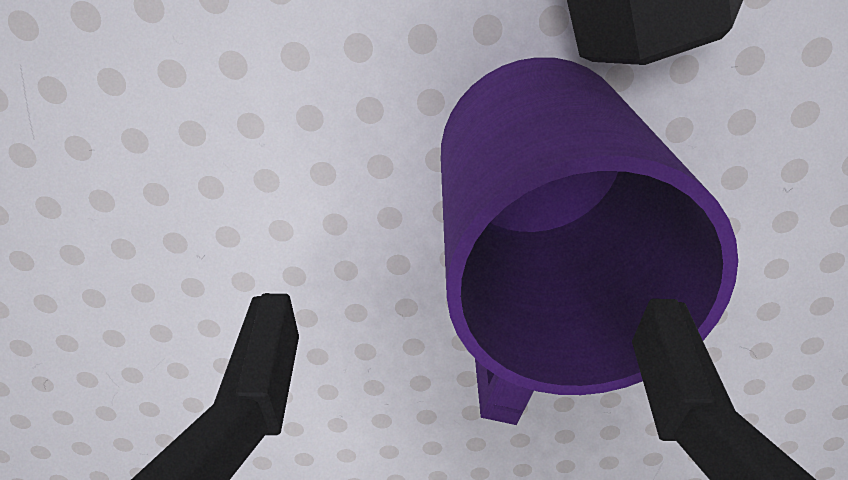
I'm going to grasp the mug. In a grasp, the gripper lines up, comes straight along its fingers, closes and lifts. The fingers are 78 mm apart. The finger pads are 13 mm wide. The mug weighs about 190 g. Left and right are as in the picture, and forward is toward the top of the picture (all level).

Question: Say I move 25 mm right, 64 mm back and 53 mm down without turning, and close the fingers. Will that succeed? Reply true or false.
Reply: true
